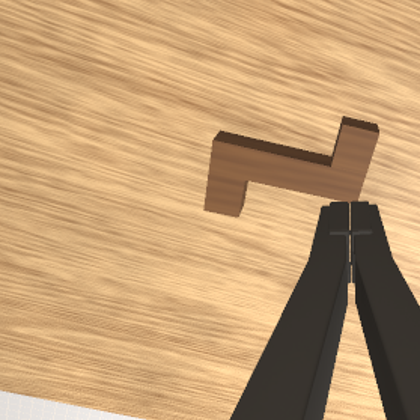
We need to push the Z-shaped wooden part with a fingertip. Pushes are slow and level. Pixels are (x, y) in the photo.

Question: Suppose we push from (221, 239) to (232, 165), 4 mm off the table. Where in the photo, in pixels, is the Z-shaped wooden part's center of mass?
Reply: (289, 168)

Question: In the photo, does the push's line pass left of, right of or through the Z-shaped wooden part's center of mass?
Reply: Left of it

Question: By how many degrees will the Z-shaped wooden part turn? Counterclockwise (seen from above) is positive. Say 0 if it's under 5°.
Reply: -27
